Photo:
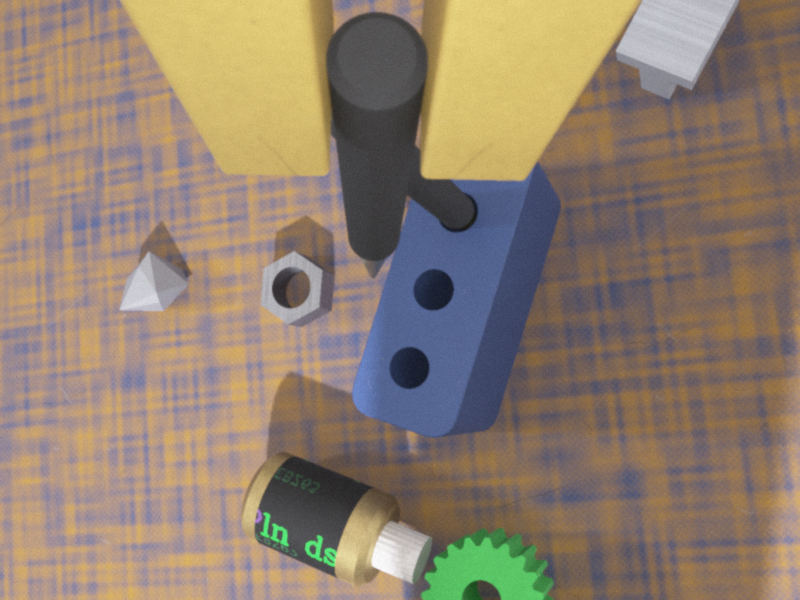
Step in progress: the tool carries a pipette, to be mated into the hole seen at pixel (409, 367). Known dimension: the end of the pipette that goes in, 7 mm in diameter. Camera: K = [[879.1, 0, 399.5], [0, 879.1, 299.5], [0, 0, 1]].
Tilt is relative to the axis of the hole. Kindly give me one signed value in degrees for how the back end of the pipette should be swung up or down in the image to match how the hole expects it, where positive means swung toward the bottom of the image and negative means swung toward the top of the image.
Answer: +6°

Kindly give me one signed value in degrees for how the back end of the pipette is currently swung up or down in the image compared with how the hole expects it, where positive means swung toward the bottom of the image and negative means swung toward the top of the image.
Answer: -6°

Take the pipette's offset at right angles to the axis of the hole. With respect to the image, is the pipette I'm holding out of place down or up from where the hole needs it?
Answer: up

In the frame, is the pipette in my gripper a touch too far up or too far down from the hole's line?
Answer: up

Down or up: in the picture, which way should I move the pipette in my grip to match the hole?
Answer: down

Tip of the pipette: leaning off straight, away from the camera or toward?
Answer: Away

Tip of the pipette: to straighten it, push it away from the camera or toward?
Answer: Toward

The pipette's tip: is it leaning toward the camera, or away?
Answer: away
